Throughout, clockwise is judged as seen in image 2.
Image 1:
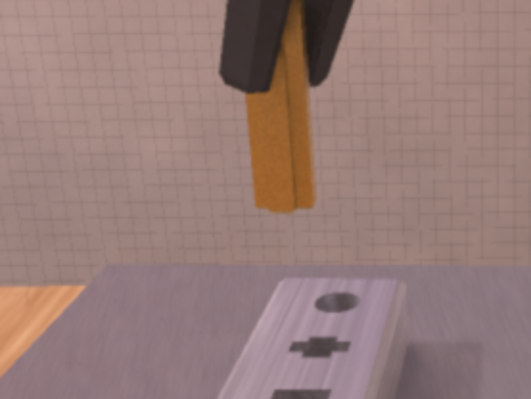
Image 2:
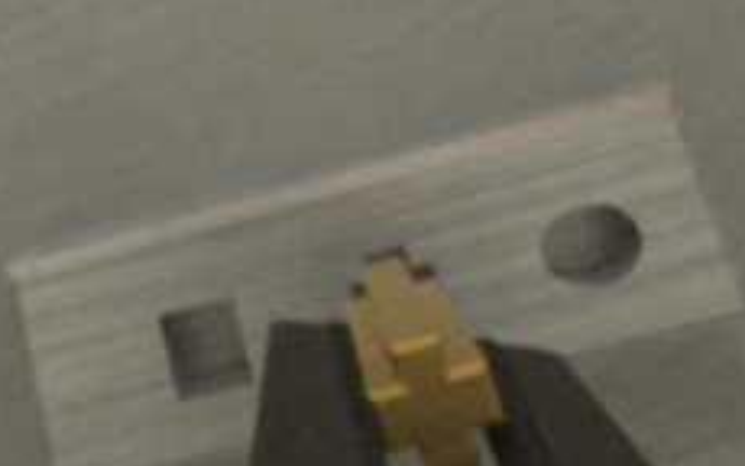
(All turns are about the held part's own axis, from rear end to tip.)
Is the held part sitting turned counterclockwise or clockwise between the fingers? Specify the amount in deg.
21.1 deg counterclockwise
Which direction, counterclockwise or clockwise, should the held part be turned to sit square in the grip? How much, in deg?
21.1 deg clockwise
